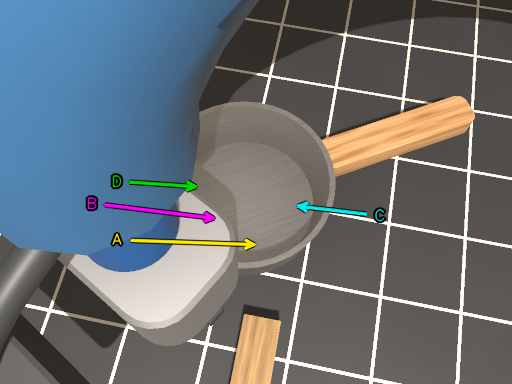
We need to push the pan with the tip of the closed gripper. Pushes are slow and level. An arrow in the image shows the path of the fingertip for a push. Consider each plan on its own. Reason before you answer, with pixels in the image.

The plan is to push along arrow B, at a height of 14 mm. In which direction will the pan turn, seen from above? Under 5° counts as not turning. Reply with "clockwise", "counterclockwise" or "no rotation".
Center of mass: (257, 191)
Path: (105, 204) to (213, 218)
Looking along the push, its line passes 22 mm right of the center of mass.
Pushing on the right turns it counterclockwise.
Answer: counterclockwise

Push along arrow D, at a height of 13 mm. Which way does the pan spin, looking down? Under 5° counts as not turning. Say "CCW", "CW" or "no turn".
Center of mass: (257, 191)
Path: (130, 182) to (195, 186)
Looking along the push, its line passes 1 mm left of the center of mass.
That leaves almost no lever to turn it.
Answer: no turn
